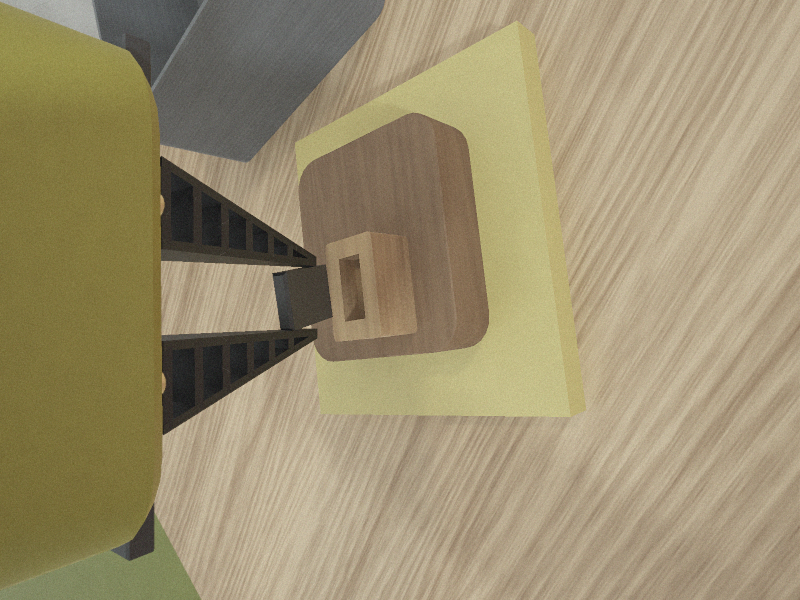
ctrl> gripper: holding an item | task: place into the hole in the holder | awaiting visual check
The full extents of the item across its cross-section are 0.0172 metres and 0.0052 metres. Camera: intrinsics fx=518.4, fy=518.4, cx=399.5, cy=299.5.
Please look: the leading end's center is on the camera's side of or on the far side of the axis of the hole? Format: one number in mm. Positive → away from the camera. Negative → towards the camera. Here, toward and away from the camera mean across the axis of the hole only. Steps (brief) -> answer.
Leading end at (324, 290), hole at (351, 288)
Gap along the axis ≈ 13.0 mm
Pushed straight in, it lands at (353, 290)
Its miss has a component of 1.6 px towards the camera
Scale that way ≈ 2.0 px/mm
Offset = 1.6 / 2.0 = 0.8 mm
So: -0.8
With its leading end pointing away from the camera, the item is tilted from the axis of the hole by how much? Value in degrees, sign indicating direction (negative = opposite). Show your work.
If it were straight, the item would be seen about 50° from end-on
It's seen about 36° from end-on
Its rear end leans 50 - 36 = 14° towards the camera, so its leading end points away from the camera
So: 14
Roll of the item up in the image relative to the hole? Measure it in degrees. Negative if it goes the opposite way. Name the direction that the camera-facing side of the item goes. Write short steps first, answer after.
Across its leading end, its midline runs from (321, 267) to (327, 314)
Matched to the hole, that would run from (318, 267) to (329, 313)
So it's rolled about 7° down in the image
So: -7
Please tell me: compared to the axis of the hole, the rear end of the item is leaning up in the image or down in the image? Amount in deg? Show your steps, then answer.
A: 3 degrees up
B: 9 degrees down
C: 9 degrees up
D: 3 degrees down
Leading end at (324, 290)
20 mm back along its center line: (285, 301)
If it were straight, that would be at (272, 290)
The difference has a component of 10.6 px down in the image
At about 3.41 px/mm, that's 10.6 / 3.41 = 3.1 mm
Its rear end leans asin(3.1 / 20) = 9° that way, so its leading end points up in the image
So: B
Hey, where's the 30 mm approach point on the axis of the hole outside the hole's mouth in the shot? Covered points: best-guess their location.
(279, 287)
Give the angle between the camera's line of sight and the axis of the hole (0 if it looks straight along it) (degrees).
47
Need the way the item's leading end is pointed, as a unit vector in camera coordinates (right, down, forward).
[0.44, -0.17, 0.88]
